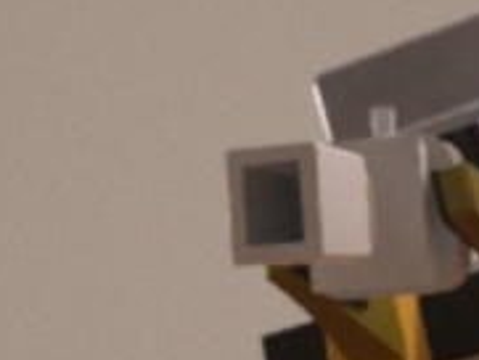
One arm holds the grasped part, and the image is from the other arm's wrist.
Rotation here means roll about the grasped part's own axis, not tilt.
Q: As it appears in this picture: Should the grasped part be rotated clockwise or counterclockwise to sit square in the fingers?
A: counterclockwise
